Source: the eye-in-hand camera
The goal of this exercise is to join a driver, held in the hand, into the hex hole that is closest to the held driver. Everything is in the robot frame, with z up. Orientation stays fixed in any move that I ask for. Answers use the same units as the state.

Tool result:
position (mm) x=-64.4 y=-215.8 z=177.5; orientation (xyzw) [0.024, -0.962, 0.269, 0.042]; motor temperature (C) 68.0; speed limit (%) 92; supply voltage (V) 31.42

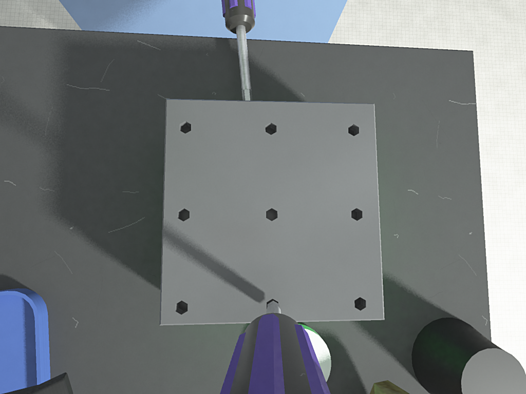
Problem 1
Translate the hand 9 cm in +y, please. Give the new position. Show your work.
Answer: Now at x=-64.4 y=-215.8 z=177.5
Move by x=0.0 y=90.0 z=0.0
x: -64.4 + 0.0 = -64.4
y: -215.8 + 90.0 = -125.8
z: 177.5 + 0.0 = 177.5
Answer: x=-64.4 y=-125.8 z=177.5
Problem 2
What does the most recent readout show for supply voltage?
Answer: 31.42 V
